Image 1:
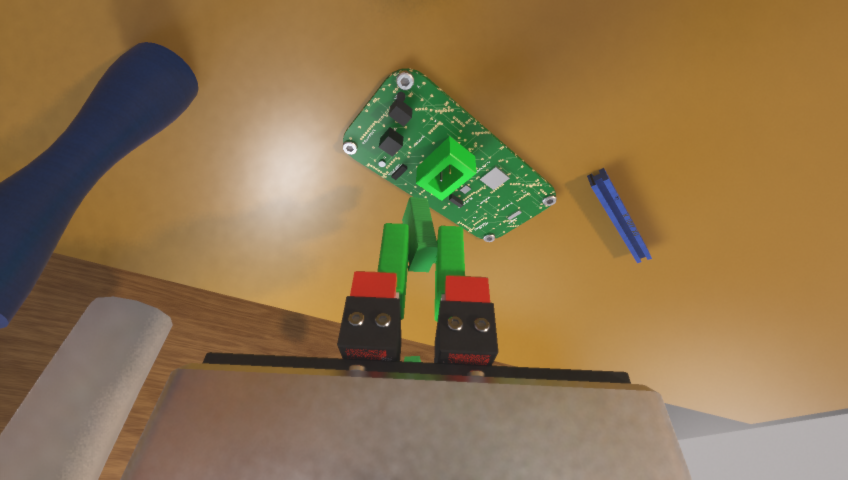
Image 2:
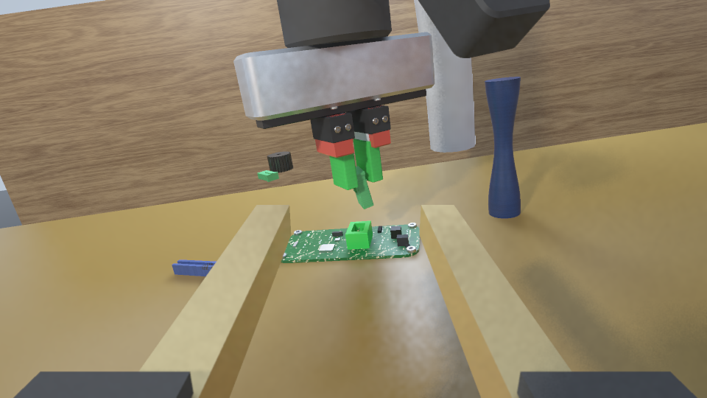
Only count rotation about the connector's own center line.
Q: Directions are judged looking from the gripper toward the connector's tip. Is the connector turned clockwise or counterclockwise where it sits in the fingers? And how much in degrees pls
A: 14° clockwise
